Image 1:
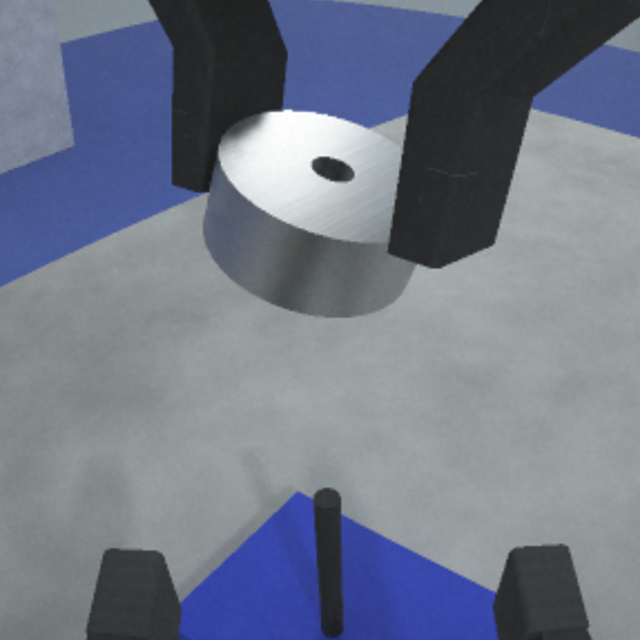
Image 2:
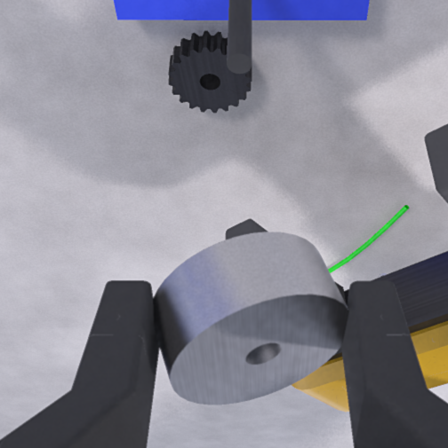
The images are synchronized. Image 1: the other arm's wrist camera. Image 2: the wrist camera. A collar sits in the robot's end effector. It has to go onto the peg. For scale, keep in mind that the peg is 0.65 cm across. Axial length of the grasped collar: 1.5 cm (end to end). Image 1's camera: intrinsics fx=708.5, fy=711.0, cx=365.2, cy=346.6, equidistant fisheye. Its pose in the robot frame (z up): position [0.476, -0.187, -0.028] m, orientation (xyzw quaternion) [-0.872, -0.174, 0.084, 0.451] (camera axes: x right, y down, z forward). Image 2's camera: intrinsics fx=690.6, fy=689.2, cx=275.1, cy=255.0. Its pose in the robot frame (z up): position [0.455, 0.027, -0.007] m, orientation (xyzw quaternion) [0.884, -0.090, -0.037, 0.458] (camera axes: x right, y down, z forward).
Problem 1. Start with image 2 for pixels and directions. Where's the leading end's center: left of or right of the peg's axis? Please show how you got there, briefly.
Leading end at (238, 292), peg at (239, 63)
Gap along the axis ≈ 67.4 mm
Pushed straight on, it lands at (241, 74)
Its miss has a component of 2.8 px right
Scale that way ≈ 3.85 px/mm
Offset = 2.8 / 3.85 = 0.7 mm
Answer: Right
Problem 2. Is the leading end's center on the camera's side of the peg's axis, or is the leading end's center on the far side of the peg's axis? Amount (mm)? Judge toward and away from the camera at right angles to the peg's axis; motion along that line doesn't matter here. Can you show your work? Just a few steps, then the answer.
Image 2: leading end at (238, 292), peg at (239, 63)
Image 1: leading end at (308, 242), peg at (326, 498)
Let g be the gap along the axis, d the offset away from image 2's camera, and s the offset to the right in image 2
s ≈ 0.7 mm
In image 2 it looks 45.3 mm out along the axis: 0.63 g + 0.78 d = 45.3
In image 1 it looks 43.2 mm out along the axis: 0.68 g - 0.56 d - 0.48 s = 43.2
Solving: g = 67.2 mm, d = 3.8 mm
Answer: 3.8 mm to the far side
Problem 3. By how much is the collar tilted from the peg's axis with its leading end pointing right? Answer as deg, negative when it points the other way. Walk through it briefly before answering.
Leading end at (238, 292)
10 mm back along its center line: (254, 331)
If it were straight, that would be at (237, 334)
The difference has a component of 16.5 px right
At about 5.07 px/mm, that's 16.5 / 5.07 = 3.3 mm
Its tail end leans asin(3.3 / 10) = 19° that way, so its leading end points left
Answer: -19
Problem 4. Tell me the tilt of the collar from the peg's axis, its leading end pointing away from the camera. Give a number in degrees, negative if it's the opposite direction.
+3
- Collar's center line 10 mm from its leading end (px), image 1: (323, 196)
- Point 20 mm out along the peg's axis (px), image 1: (324, 435)
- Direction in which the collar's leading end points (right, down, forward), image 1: [-0.30, 0.68, 0.67]
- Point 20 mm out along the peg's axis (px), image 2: (238, 118)
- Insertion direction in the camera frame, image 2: [-0.02, -0.82, 0.58]
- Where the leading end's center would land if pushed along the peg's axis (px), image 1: (319, 508)
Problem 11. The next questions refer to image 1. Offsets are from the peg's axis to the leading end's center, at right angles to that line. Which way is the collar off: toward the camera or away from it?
Toward the camera, 3.1 mm.
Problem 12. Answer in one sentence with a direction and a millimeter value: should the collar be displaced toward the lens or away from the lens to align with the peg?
It should be displaced 3.1 mm away from the lens.
